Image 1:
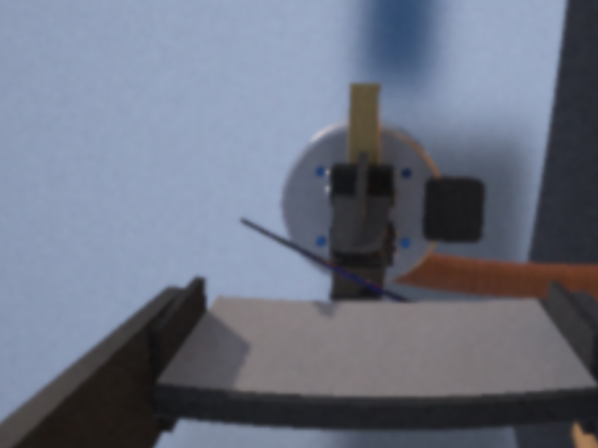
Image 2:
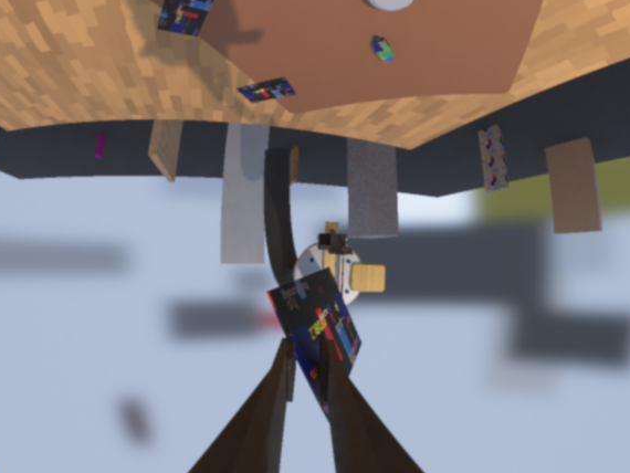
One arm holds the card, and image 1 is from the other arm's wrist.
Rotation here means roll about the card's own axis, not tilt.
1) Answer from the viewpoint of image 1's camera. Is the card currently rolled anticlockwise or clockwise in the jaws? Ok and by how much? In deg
clockwise, 26°
